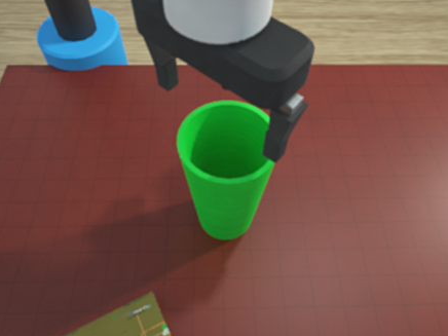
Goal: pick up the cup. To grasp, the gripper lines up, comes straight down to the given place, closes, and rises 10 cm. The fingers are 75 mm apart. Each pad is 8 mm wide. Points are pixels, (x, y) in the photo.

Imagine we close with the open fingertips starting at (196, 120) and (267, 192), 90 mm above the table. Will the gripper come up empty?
No.
